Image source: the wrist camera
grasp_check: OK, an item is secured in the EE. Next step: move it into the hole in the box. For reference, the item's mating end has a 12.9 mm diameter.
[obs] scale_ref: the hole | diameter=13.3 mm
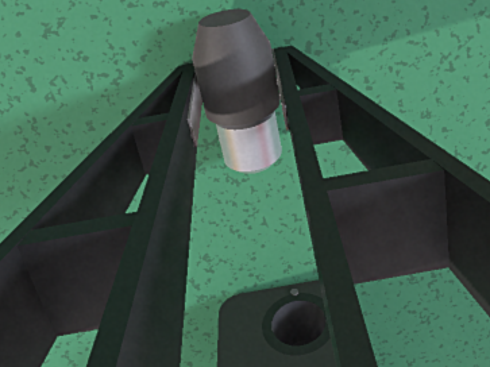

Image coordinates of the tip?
[254, 161]

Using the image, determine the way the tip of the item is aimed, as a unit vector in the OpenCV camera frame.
[0.17, 0.91, 0.37]

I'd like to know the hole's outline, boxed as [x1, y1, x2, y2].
[271, 300, 325, 346]

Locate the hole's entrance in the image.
[298, 322]

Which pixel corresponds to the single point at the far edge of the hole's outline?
[294, 301]

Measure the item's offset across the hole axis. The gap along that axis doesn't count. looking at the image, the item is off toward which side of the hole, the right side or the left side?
the left side

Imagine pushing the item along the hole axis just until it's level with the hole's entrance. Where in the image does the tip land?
[285, 307]

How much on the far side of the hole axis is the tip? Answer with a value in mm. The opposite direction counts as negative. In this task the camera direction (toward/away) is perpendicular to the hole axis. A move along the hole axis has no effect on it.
+5.2

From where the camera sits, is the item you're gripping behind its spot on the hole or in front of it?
Behind

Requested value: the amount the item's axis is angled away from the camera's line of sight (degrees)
58°
